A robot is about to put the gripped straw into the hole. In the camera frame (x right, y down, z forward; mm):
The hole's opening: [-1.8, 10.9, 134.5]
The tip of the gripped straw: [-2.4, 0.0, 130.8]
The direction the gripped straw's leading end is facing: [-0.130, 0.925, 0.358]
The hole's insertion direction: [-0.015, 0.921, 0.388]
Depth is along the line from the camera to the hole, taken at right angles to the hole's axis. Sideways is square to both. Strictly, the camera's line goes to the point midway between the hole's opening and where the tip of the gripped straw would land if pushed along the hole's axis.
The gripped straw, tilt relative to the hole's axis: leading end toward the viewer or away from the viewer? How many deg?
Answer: Toward, 2 deg

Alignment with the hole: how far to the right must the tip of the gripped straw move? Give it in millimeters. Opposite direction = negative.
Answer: +1

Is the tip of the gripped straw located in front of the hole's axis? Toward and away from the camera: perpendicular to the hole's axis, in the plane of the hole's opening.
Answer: No

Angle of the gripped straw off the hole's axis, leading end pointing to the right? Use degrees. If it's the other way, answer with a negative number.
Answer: -7
